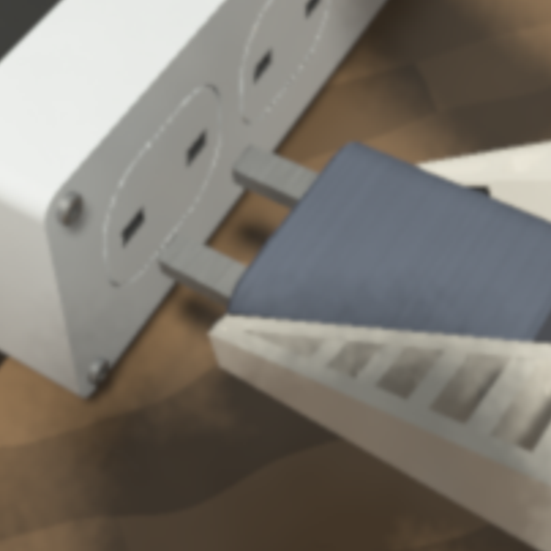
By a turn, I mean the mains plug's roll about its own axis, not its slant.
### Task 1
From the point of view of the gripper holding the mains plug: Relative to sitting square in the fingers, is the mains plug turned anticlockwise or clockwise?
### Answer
anticlockwise
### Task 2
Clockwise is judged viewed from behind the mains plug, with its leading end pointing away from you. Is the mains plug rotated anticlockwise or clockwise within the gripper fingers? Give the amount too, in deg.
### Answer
anticlockwise, 17.8 deg
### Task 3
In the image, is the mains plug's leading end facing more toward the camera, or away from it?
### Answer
away
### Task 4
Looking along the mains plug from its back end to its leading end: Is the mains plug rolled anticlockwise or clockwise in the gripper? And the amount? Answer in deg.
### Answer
anticlockwise, 17.8 deg
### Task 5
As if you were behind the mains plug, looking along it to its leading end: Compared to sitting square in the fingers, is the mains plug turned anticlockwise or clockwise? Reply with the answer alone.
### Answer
anticlockwise
